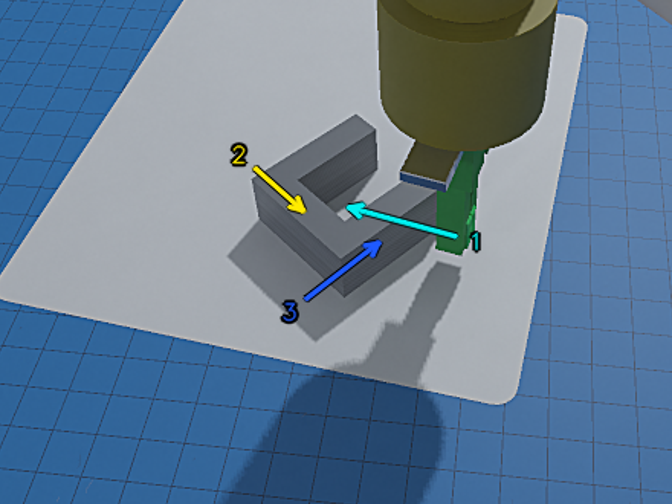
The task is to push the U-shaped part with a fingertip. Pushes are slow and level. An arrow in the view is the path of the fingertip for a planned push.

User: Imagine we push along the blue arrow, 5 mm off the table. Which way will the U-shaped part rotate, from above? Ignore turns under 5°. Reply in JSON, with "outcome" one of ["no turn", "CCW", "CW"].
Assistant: {"outcome": "CCW"}

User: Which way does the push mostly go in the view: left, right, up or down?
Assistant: right
